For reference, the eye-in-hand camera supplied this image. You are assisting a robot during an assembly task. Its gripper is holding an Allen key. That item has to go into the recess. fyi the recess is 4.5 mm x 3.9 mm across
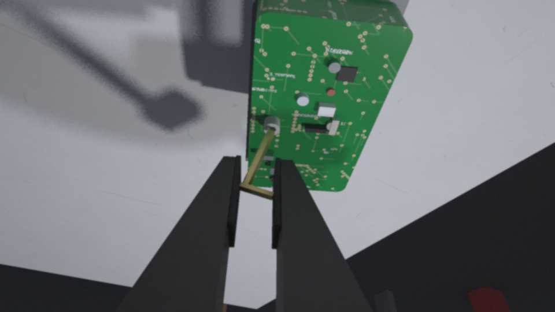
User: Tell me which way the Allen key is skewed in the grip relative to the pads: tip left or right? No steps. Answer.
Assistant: Right

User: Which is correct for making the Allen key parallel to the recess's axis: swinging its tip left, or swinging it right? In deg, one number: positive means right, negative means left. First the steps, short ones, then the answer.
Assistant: Tip at (271, 131)
30 mm back along its center line: (248, 179)
If it were straight, that would be at (269, 182)
The difference has a component of 21.4 px left
At about 2.41 px/mm, that's 21.4 / 2.41 = 8.9 mm
Its rear end leans asin(8.9 / 30) = 17° that way, so its tip points right
Answer: -17

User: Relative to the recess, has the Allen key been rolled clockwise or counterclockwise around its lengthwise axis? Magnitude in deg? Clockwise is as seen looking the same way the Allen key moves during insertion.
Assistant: Unclear from this view: somewhere between 6 deg clockwise and 34 deg counterclockwise. I'd look again from closer, or from another side.

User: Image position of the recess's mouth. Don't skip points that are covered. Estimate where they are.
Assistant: (271, 129)

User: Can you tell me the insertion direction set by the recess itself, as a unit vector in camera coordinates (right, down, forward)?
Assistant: [0.01, -0.75, 0.66]

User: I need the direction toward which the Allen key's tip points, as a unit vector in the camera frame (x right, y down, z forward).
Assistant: [0.30, -0.71, 0.63]

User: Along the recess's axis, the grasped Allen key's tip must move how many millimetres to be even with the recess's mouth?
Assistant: 2.3 mm

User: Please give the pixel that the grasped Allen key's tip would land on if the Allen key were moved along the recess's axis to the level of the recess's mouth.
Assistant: (271, 128)
